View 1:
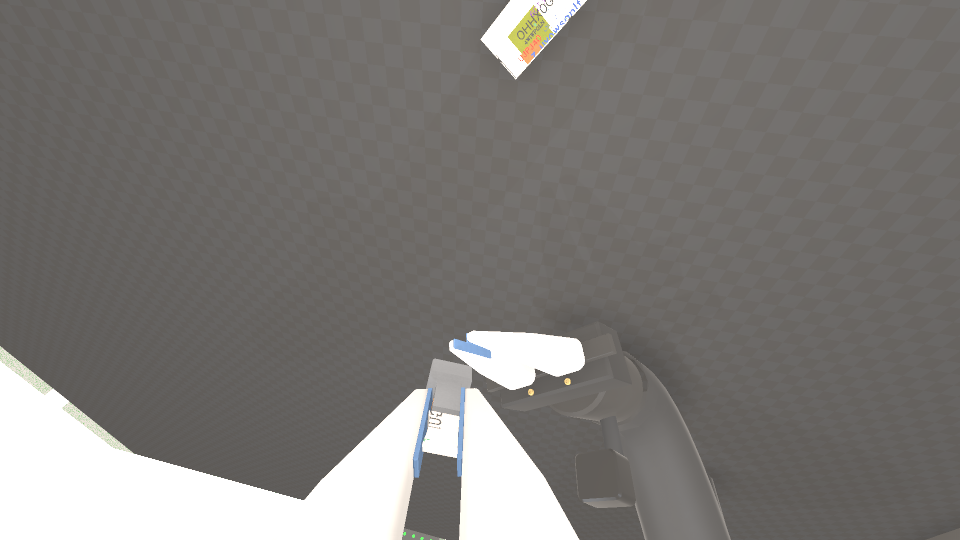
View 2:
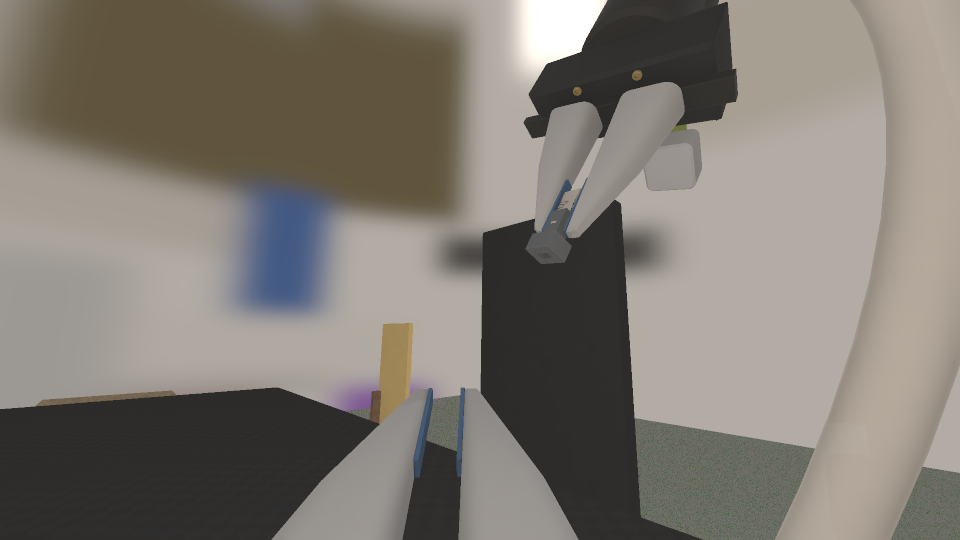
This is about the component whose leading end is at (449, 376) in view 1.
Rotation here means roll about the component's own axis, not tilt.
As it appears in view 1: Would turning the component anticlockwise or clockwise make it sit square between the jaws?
anticlockwise
